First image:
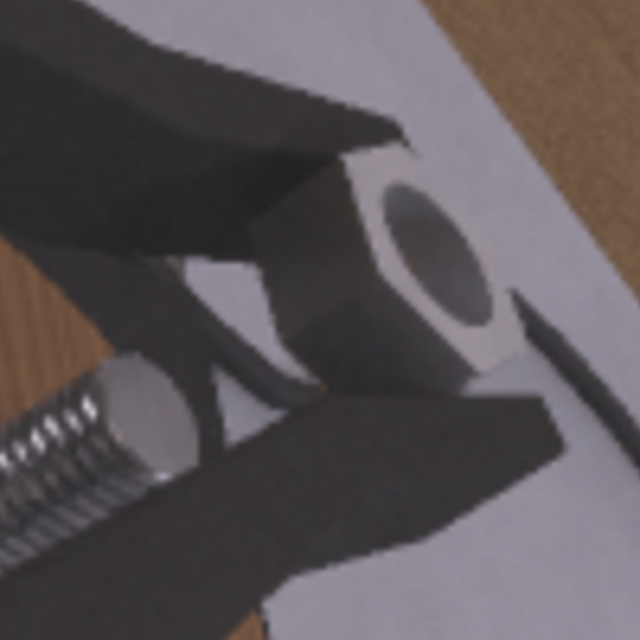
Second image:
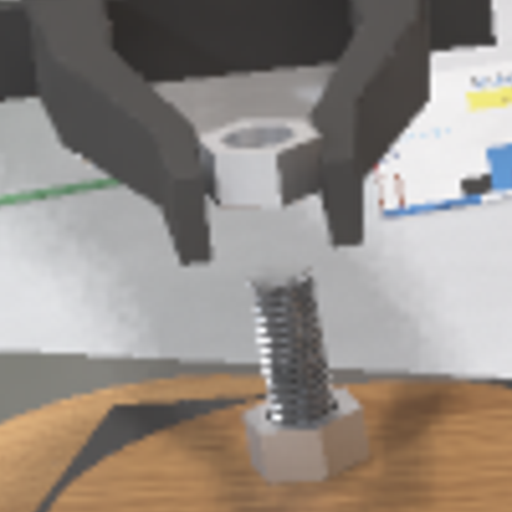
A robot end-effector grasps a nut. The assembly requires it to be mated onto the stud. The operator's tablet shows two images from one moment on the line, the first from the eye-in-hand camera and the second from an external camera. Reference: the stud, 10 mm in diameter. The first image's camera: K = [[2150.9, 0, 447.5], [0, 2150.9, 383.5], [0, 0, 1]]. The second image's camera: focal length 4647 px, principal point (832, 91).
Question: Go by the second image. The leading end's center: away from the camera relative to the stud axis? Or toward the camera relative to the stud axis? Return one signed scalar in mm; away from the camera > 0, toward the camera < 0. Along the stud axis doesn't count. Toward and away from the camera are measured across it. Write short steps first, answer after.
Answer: The second image: leading end at (264, 191), stud at (279, 272)
The first image: leading end at (339, 322), stud at (152, 415)
Let g be the gap along the axis, d the offset away from the second image's camera, and s the offset to the right in the second image
s ≈ -0.1 mm
In the second image it looks 12.0 mm out along the axis: 0.95 g + 0.32 d = 12.0
In the first image it looks 13.5 mm out along the axis: 0.85 g - 0.51 d + 0.16 s = 13.5
Solving: g = 13.8 mm, d = -3.5 mm
So: -3.5
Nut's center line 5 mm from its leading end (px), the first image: (397, 283)
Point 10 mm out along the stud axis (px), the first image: (265, 346)
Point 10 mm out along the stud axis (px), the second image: (268, 209)
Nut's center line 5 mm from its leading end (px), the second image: (261, 159)
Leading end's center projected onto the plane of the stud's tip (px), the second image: (279, 279)
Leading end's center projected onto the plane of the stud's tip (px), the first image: (183, 417)

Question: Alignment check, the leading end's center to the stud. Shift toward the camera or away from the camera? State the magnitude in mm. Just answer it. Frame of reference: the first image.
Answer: Toward, 3.2 mm
